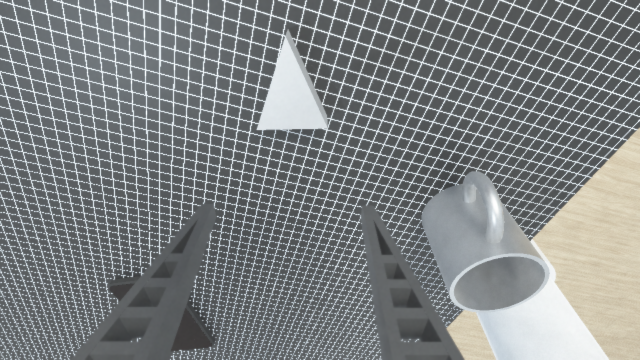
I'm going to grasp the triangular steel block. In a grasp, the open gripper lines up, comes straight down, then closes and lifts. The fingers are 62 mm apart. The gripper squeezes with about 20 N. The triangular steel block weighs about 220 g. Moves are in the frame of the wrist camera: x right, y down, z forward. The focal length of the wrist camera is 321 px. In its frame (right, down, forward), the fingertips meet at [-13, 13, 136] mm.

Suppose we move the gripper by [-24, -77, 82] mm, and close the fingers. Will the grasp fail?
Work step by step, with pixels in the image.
Open fingertips: [219, 85] and [310, 87]
Their height above the table: -1 mm
Way in: a finger hits the triangular steel block at [311, 93].
Answer: Yes.
